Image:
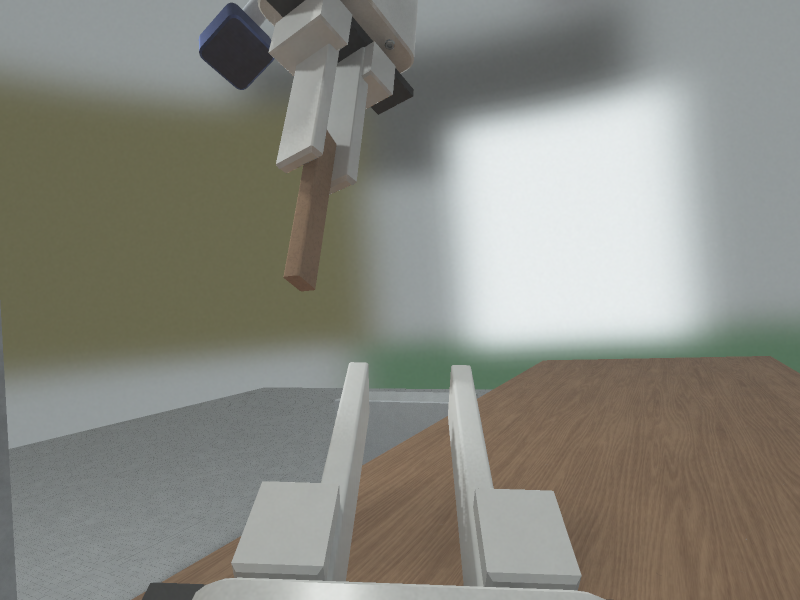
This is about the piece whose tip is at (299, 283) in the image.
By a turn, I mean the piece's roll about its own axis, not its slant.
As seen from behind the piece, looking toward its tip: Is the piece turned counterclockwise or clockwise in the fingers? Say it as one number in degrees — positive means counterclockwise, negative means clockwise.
17
